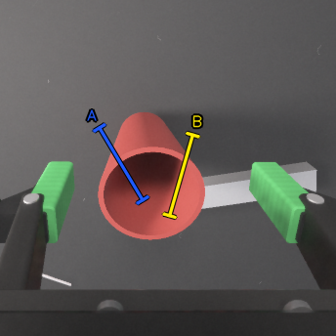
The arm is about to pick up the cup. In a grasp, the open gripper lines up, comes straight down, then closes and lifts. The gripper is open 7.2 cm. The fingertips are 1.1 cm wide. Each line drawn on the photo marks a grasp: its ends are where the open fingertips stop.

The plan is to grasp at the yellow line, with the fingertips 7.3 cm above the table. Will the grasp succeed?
No.
